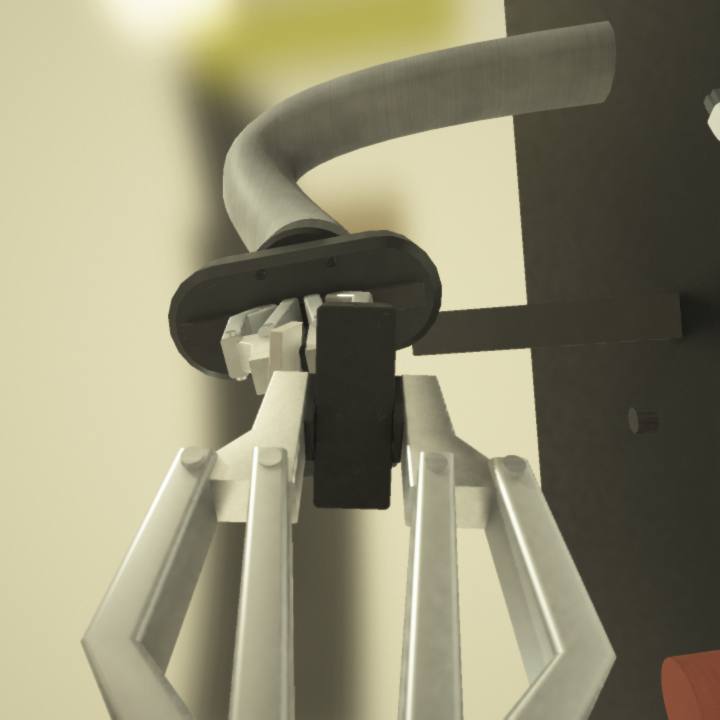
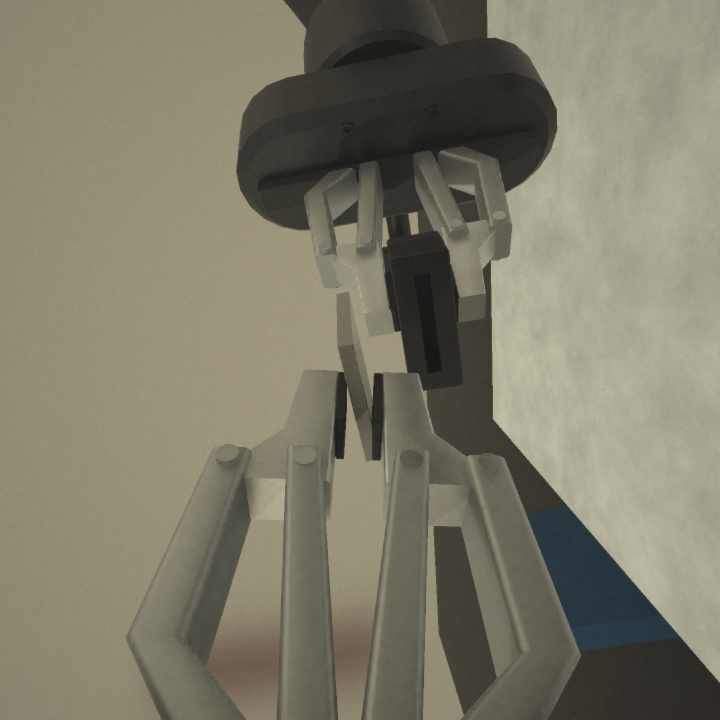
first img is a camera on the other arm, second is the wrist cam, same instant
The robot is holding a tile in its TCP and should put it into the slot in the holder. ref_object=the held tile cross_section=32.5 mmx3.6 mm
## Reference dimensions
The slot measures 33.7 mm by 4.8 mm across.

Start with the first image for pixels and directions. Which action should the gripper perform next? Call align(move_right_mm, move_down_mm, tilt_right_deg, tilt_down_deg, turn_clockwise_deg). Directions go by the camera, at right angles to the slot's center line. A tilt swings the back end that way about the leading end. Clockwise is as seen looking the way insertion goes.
align(23.2, -1.5, -3, 0, 2)
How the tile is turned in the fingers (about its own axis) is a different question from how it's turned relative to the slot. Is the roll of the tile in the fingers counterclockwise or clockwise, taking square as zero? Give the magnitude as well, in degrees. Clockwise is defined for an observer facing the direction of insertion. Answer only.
Counterclockwise, 13°
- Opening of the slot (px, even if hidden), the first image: [354, 389]
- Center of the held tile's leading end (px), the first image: [274, 387]
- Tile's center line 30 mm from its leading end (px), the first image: [292, 370]
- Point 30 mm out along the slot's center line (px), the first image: [355, 370]
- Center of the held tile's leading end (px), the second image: [354, 343]
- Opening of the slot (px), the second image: [428, 325]
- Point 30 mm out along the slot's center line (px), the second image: [441, 369]
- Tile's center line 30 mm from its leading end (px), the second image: [358, 391]
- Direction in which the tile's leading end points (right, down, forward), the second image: [-0.04, -0.42, 0.91]
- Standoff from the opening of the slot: 9.2 mm
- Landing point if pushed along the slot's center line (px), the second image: [354, 331]
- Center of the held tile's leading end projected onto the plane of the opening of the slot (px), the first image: [268, 394]
